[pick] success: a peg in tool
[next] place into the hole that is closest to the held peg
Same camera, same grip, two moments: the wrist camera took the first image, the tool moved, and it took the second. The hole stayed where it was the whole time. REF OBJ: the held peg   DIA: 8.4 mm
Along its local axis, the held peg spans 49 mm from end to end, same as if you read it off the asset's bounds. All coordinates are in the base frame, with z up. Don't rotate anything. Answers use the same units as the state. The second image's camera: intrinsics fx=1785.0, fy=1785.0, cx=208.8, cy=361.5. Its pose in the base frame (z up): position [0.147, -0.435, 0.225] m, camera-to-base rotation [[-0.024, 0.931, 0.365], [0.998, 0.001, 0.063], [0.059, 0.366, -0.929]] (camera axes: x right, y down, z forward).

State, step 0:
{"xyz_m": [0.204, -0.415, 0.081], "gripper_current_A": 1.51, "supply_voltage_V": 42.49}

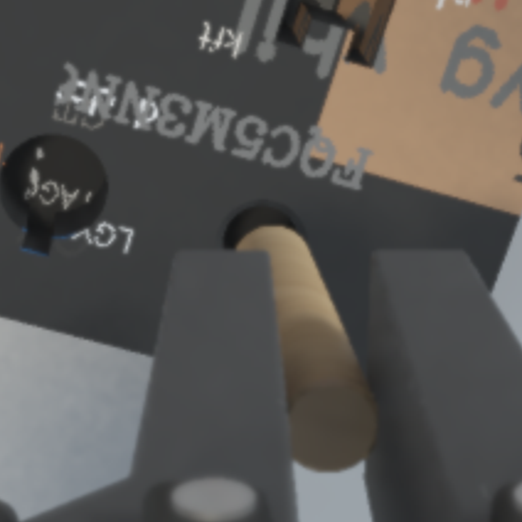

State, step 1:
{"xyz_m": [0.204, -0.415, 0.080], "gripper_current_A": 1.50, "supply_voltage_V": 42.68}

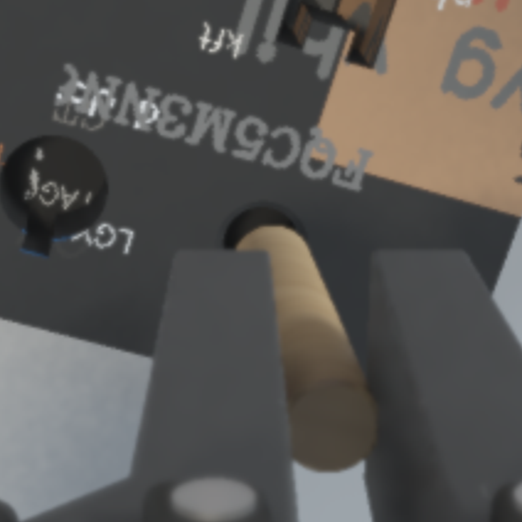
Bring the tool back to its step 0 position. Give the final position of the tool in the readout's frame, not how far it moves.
[0.204, -0.415, 0.081]
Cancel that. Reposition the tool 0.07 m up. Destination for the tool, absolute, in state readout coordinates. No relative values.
[0.204, -0.415, 0.150]
